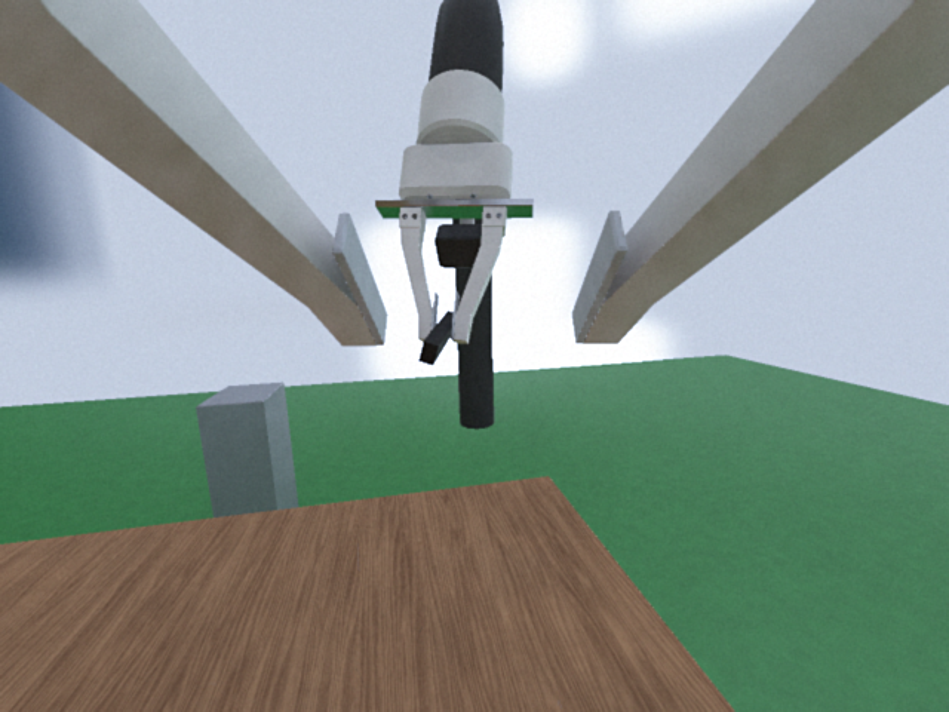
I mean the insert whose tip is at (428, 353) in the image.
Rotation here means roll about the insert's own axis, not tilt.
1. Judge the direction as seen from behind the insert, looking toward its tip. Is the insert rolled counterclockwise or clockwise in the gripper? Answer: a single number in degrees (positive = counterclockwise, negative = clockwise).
17
